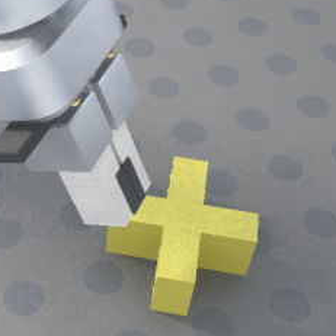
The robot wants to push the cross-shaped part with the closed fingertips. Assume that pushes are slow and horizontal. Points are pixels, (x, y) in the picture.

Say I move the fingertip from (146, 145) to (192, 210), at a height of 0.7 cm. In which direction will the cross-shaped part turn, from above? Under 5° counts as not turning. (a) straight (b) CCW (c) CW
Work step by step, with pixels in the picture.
In the picture, it goes mostly down.
The center of mass is at (180, 233). Projected to the push's height, it's at (178, 242).
The push's line passes right of the center of mass.
Pushing down, right of the center of mass, turns it clockwise.
Answer: c
